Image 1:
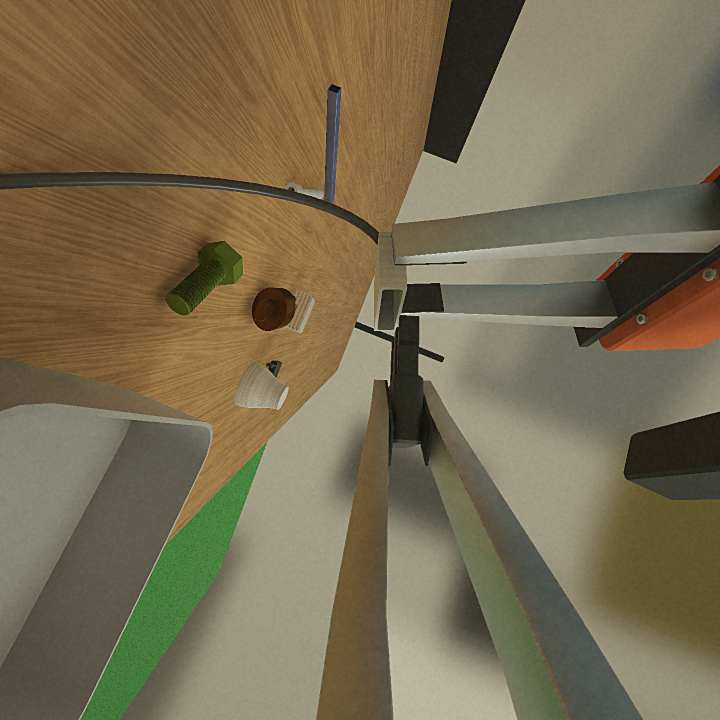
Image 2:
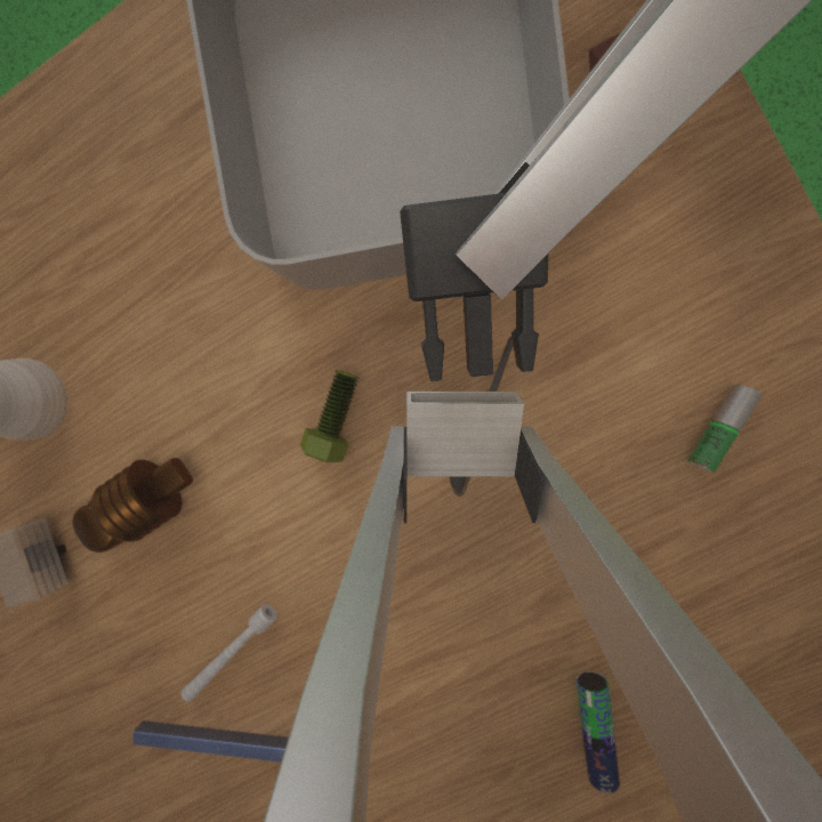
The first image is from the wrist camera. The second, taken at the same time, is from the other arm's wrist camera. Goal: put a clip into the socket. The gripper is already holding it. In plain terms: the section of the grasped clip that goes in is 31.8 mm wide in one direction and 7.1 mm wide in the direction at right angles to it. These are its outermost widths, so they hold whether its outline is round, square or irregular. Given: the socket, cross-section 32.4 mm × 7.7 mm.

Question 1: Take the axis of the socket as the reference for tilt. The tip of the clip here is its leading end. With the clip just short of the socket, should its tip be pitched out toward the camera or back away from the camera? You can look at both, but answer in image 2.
Back away from the camera
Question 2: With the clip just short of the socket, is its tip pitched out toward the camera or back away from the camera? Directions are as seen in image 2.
Out toward the camera
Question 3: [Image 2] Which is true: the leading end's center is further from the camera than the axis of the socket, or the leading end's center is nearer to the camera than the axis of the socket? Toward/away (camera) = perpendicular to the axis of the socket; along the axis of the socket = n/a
Nearer
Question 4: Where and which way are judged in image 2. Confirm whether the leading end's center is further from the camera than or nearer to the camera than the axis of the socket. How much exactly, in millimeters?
4.9 mm nearer
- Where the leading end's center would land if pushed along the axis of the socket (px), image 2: (477, 404)
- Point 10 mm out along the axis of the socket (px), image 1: (389, 333)
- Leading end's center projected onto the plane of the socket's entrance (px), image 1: (403, 307)
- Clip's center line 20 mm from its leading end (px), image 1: (402, 379)
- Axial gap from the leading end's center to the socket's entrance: 9.9 mm
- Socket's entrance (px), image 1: (388, 311)
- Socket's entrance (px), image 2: (463, 397)
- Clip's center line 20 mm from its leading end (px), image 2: (476, 300)
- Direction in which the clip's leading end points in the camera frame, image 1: [0.07, -0.96, 0.26]
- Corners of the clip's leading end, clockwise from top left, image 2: (429, 374), (526, 364), (533, 370), (430, 381)
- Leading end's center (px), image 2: (479, 372)
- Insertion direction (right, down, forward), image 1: [0.01, -0.93, 0.36]
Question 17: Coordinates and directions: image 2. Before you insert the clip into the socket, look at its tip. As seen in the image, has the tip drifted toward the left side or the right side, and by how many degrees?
The right side, 6.7 degrees
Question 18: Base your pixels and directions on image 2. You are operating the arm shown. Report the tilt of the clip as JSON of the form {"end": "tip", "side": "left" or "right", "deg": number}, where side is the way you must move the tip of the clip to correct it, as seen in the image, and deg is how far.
{"end": "tip", "side": "left", "deg": 6.7}
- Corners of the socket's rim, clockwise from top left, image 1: (382, 289), (403, 289), (393, 330), (376, 329)
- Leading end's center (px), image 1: (404, 330)
